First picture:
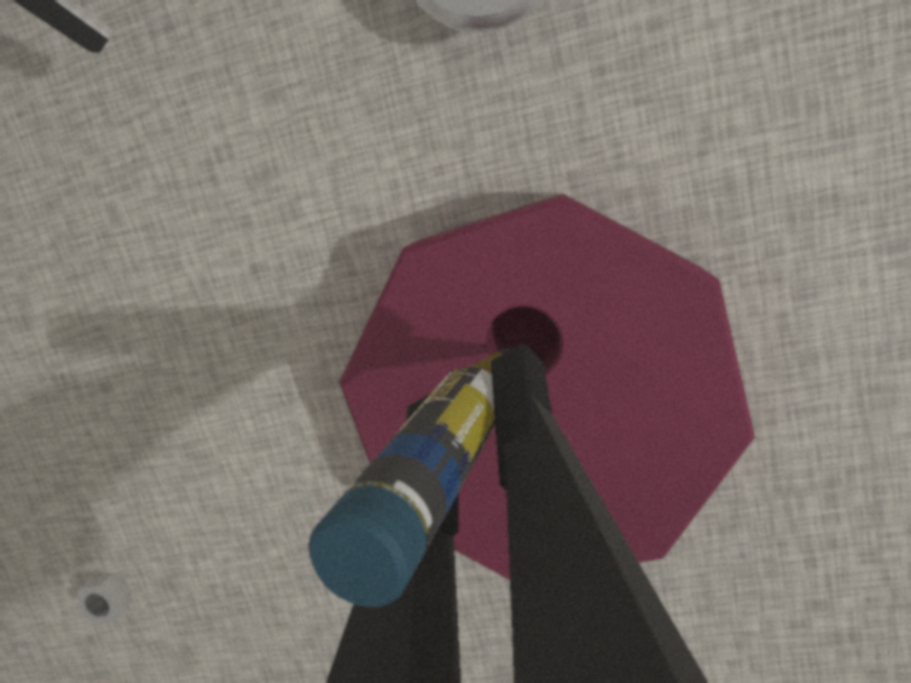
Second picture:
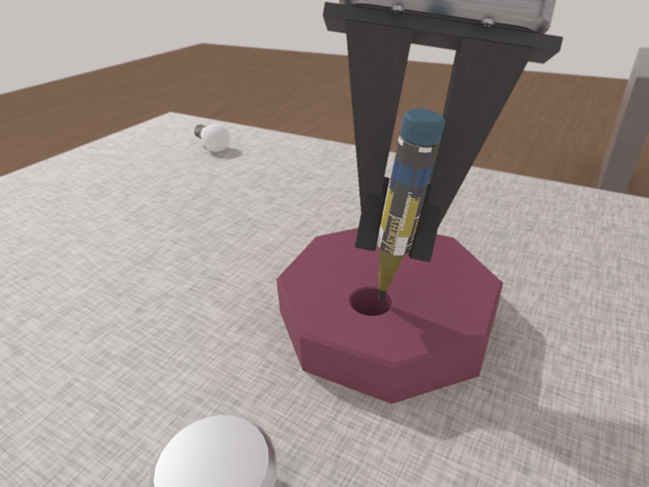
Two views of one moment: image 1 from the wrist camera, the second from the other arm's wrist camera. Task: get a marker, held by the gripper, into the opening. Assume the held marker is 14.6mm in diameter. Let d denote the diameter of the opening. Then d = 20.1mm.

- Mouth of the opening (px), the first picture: (522, 343)
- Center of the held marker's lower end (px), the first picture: (505, 350)
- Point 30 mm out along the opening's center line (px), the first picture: (514, 380)
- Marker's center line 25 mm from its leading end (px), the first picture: (481, 384)
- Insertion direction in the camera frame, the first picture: [0.16, -0.26, 0.95]
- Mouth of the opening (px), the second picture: (371, 300)
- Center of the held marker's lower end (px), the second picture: (380, 300)
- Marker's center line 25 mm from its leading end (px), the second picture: (390, 259)
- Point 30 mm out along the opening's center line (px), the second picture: (373, 248)
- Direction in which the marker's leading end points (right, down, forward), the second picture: [-0.10, 0.80, 0.60]
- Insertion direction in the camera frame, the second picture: [0.03, 0.84, 0.55]
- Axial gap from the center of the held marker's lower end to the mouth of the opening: 1 mm
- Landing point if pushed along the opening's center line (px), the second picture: (380, 302)
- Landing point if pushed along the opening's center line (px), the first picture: (506, 348)
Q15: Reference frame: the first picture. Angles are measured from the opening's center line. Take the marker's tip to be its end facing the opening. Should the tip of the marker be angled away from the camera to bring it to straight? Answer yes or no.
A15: yes
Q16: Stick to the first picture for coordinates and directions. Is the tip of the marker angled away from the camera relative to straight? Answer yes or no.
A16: no
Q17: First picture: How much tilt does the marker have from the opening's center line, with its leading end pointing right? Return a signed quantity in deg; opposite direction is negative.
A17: 7
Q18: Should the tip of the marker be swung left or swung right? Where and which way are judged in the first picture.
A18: It should be swung left.
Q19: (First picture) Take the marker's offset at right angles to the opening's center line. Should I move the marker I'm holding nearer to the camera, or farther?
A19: I should move it nearer.
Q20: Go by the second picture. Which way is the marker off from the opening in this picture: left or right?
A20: right
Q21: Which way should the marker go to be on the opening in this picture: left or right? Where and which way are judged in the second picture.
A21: left
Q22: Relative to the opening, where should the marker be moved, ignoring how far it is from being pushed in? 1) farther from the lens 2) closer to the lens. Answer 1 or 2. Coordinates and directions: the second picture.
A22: 1
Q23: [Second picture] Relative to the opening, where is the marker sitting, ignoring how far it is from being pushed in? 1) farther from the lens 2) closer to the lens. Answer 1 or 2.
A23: 2
